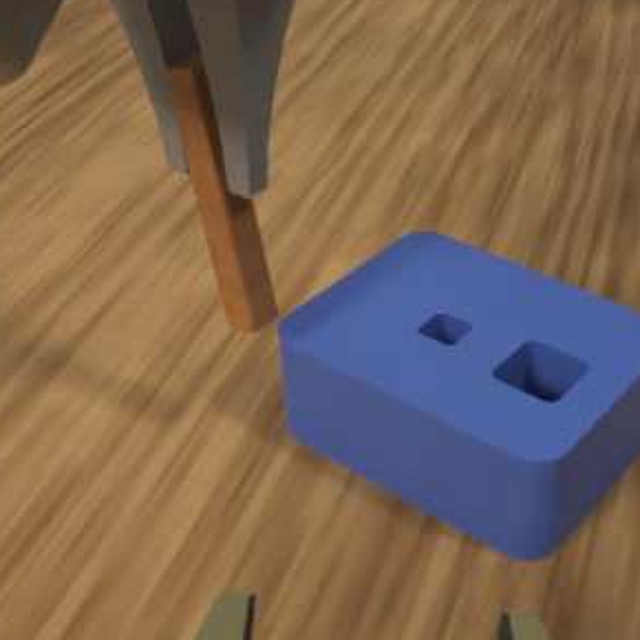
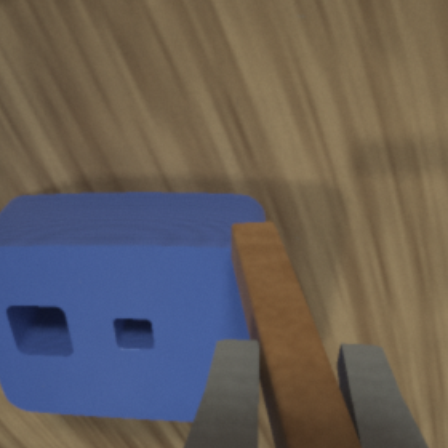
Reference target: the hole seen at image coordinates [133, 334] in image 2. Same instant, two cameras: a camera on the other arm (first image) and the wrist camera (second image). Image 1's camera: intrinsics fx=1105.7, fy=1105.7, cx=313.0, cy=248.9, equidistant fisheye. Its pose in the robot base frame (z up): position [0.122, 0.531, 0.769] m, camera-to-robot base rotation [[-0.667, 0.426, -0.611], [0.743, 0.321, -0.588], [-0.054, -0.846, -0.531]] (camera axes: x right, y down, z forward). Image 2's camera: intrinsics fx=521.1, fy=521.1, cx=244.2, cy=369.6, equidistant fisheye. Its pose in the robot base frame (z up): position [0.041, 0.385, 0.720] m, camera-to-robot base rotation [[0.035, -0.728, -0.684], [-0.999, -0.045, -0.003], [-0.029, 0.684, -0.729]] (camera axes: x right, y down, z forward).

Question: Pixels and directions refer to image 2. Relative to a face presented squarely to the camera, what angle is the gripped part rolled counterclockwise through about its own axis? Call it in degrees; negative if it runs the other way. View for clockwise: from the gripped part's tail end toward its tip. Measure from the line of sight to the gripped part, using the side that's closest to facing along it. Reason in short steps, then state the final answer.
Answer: Across its tip, its midline runs from (231, 242) to (274, 240)
Square to the camera, that would run from (232, 248) to (273, 235)
So it's rolled about 17° clockwise
Final answer: -17
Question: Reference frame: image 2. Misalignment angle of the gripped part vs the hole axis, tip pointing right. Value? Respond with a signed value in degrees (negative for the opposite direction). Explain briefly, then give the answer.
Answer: Tip at (252, 241)
30 mm back along its center line: (282, 335)
If it were straight, that would be at (249, 336)
The difference has a component of 31.2 px right
At about 6.4 px/mm, that's 31.2 / 6.4 = 4.9 mm
Its tail end leans asin(4.9 / 30) = 9° that way, so its tip points left
Final answer: -9
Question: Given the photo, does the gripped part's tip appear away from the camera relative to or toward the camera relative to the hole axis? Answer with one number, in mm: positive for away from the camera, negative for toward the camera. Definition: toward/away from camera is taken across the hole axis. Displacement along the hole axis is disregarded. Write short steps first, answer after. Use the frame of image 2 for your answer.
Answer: Image 2: tip at (252, 241), hole at (133, 334)
Image 1: tip at (253, 320), hole at (445, 328)
Let g be the gap along the axis, d the offset away from image 2's camera, and s the offset to the right in image 2
s ≈ 21.8 mm
In image 2 it looks -24.6 mm out along the axis: 0.66 g + 0.75 d - 0.09 s = -24.6
In image 1 it looks -42.1 mm across the axis (right is positive): 0.73 d - 0.68 s = -42.1
Solving: g = 8.2 mm, d = -37.4 mm
Final answer: -37.4
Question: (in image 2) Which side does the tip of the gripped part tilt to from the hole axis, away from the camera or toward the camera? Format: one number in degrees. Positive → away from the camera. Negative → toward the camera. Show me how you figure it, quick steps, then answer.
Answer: Tip at (252, 241)
30 mm back along its center line: (282, 335)
If it were straight, that would be at (249, 336)
The difference has a component of 6.1 px toward the camera
At about 5.12 px/mm, that's 6.1 / 5.12 = 1.2 mm
Its tail end leans asin(1.2 / 30) = 2° that way, so its tip points away from the camera
Final answer: 2
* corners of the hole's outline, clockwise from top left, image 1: (415, 330), (441, 310), (476, 325), (450, 346)
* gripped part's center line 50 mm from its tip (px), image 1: (202, 107)
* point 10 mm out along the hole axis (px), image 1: (446, 291)
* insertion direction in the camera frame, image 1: [0.05, 0.85, 0.53]
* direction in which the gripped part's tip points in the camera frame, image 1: [0.18, 0.88, 0.43]
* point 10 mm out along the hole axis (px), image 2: (125, 361)
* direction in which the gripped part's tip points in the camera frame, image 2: [-0.14, -0.68, 0.72]
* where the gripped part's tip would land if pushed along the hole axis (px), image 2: (253, 224)
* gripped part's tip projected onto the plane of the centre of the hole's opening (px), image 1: (256, 348)
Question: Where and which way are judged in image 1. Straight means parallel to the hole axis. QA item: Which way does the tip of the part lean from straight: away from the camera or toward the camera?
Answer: The tip leans 6° toward the camera.
